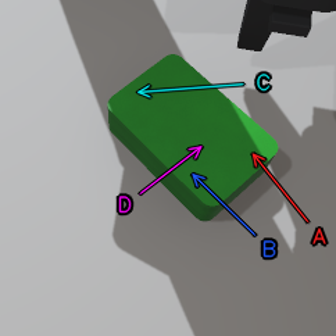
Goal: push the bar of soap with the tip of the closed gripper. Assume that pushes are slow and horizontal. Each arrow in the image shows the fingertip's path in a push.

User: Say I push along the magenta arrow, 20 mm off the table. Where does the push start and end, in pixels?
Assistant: From (140, 193) to (200, 147)

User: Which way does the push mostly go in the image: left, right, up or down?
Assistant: right

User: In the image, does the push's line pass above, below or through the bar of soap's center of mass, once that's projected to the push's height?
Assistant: Below it

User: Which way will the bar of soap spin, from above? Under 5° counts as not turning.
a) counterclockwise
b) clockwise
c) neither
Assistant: a
